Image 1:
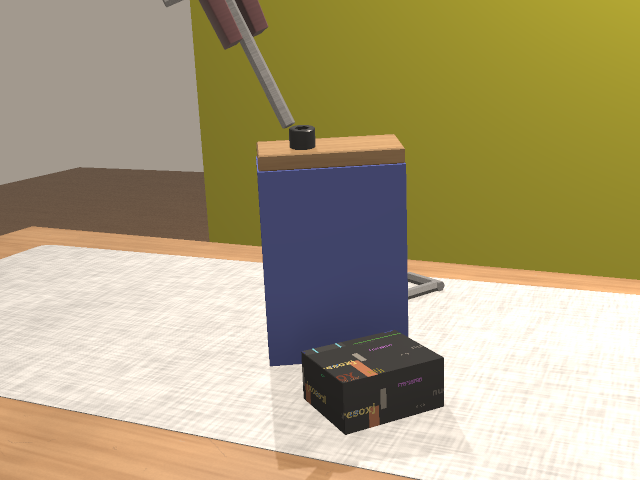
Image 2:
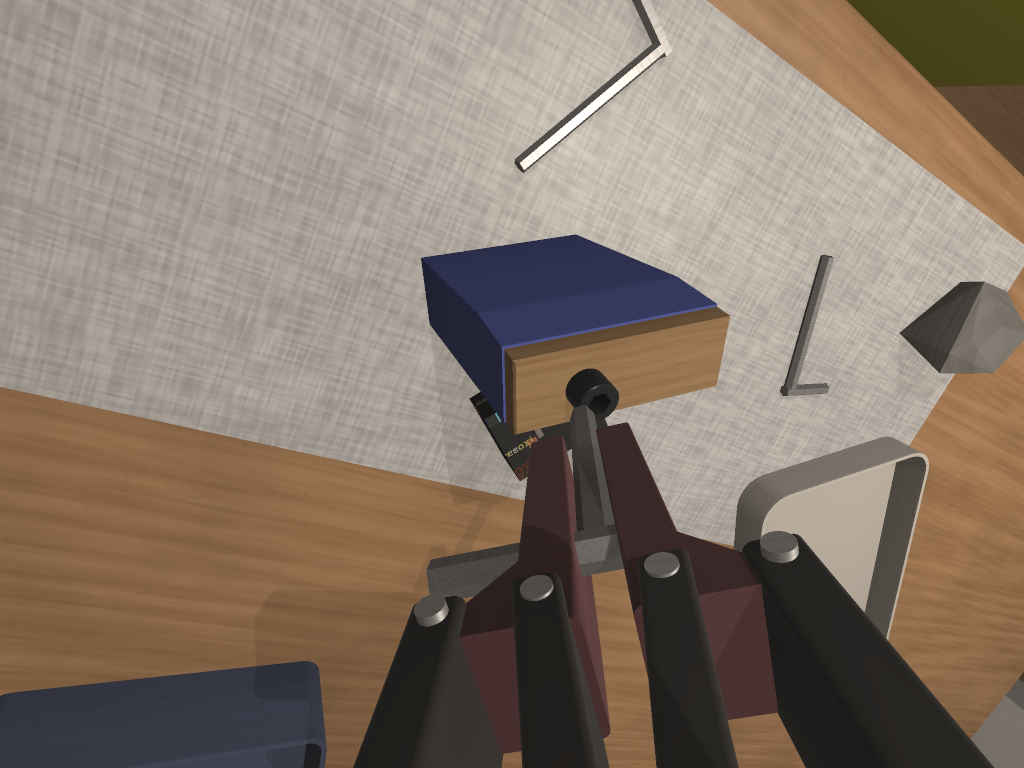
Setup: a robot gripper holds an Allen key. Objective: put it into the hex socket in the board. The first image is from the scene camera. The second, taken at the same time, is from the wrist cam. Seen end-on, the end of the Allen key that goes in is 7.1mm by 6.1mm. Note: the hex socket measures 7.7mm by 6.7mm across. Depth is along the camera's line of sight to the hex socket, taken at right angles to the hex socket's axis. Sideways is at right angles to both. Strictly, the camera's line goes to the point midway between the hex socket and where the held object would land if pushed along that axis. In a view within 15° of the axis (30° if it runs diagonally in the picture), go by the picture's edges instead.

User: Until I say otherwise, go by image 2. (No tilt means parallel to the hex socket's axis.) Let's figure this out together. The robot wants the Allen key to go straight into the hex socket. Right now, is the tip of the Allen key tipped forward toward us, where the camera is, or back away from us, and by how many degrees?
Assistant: Back away from us, 31 degrees.

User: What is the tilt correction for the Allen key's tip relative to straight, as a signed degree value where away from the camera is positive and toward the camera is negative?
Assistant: -31°

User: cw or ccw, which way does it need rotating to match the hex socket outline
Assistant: cw

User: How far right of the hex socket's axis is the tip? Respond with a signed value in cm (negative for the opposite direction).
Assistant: -0.6

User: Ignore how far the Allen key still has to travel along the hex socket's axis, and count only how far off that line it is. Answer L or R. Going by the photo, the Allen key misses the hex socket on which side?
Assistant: L

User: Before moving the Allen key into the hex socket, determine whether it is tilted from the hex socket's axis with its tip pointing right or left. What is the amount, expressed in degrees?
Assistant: 7° right

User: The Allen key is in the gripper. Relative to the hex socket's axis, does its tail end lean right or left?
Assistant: Left
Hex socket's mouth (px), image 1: x=301, y=127
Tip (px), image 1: x=289, y=125
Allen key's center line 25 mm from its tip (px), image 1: x=266, y=80
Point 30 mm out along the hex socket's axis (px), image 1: x=299, y=67
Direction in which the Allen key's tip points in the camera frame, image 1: [0.45, 0.89, 0.04]
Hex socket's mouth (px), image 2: x=599, y=404
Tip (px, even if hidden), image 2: x=582, y=416
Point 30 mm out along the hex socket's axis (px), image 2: x=653, y=467
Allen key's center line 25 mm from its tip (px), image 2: x=585, y=443
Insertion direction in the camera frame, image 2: [-0.35, -0.51, 0.79]
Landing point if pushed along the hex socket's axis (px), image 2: x=579, y=412
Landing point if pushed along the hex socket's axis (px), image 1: x=289, y=129
